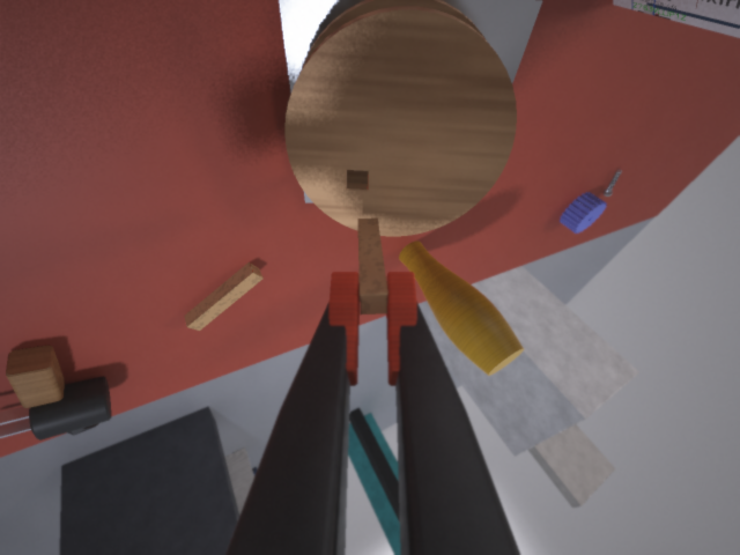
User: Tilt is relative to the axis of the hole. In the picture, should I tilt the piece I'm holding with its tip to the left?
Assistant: No
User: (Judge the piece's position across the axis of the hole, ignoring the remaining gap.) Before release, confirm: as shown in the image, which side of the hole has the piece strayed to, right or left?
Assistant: Right
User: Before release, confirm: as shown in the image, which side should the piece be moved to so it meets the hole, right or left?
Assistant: Left
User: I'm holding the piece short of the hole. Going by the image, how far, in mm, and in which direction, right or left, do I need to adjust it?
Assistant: 5 mm, left
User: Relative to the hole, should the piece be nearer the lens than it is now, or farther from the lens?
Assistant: Nearer
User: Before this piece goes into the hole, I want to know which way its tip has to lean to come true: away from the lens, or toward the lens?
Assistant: Toward the lens
